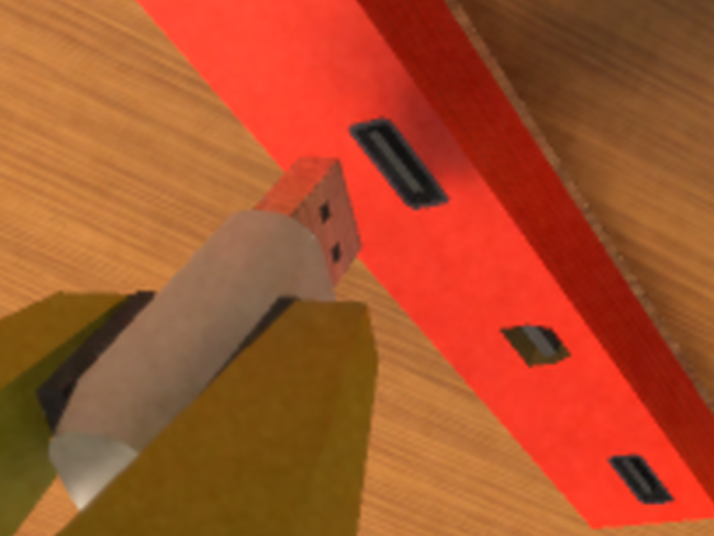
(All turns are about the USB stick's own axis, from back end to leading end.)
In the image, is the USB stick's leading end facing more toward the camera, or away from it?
Away
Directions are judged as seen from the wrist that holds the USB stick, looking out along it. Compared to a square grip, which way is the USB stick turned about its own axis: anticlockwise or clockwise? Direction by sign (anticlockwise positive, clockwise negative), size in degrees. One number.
0.0
